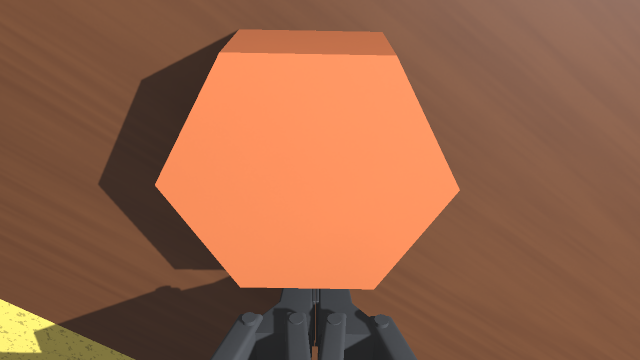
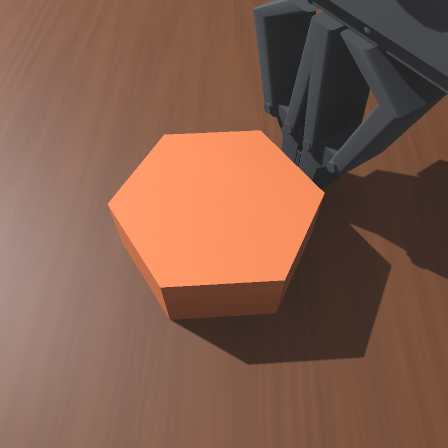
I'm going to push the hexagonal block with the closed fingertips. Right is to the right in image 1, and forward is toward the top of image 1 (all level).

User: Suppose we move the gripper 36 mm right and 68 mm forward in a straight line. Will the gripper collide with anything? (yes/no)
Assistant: yes
